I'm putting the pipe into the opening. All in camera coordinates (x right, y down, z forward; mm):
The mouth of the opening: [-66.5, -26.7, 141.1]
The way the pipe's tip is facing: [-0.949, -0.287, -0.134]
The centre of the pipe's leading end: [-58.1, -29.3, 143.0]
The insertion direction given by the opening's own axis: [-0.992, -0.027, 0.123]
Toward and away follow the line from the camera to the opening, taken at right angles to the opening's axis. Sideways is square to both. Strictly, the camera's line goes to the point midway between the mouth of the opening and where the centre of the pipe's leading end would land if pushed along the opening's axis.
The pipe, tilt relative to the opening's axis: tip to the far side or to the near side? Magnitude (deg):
near side, 12 deg
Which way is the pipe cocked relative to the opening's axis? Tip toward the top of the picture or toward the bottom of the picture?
up
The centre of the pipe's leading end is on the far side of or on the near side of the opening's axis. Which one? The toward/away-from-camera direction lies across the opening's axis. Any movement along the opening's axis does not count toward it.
far side
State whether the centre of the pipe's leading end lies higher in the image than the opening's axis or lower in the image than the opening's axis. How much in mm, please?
higher, 2.2 mm
